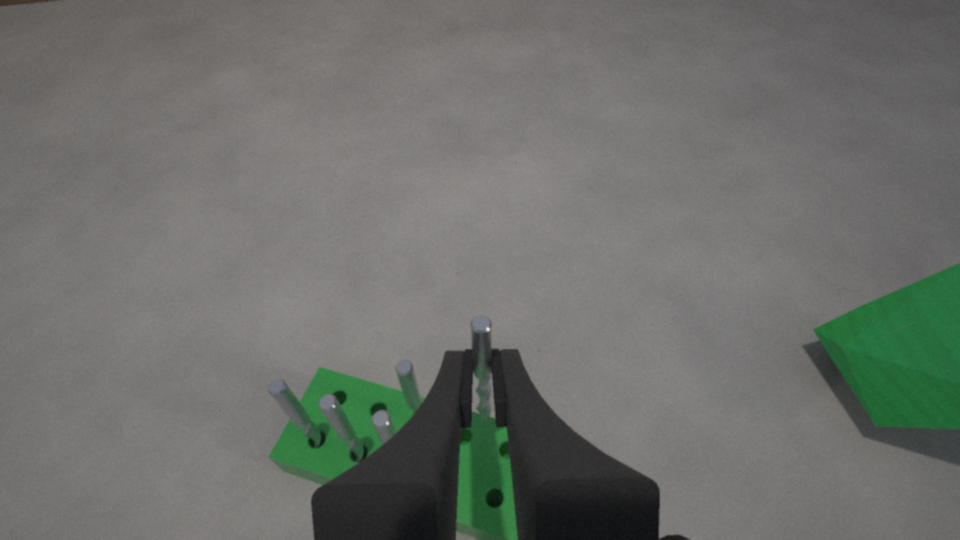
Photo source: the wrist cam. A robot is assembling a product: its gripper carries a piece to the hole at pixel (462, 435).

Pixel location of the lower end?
(483, 415)
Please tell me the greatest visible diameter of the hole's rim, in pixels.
17
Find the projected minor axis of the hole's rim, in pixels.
16
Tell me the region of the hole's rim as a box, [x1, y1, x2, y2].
[454, 427, 471, 444]
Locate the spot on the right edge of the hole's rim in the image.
(471, 435)
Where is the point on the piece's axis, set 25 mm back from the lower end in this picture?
(482, 382)
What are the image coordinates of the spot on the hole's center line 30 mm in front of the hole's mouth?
(458, 400)
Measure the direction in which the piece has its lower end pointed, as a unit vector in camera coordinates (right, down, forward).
[0.02, 0.62, 0.78]
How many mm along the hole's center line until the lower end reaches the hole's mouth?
15.3 mm
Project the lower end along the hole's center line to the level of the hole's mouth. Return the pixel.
(483, 432)
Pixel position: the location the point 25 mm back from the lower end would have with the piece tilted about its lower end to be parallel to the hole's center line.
(482, 382)
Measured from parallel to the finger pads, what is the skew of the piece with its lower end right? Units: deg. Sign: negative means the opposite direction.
0
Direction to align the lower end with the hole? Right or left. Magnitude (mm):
7.6 mm left
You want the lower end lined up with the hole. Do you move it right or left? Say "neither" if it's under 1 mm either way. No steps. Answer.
Left
